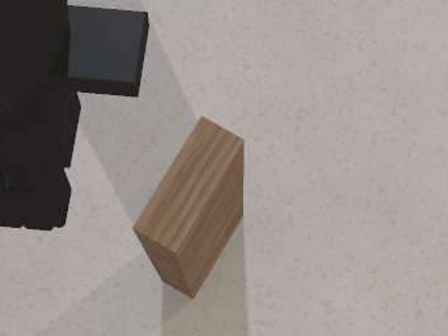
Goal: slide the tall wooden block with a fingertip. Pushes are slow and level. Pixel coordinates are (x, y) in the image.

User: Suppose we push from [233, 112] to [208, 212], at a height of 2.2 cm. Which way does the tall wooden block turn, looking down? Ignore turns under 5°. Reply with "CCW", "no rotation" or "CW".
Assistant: no rotation
